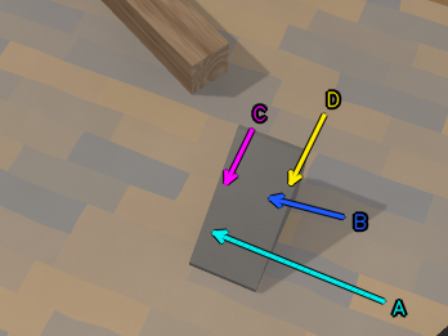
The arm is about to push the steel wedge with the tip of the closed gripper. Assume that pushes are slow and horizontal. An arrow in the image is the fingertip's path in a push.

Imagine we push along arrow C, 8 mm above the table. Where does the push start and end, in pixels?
From [251, 130] to [226, 182]

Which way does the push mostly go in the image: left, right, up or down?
down

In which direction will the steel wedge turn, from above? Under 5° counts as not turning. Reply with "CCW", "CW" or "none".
CCW
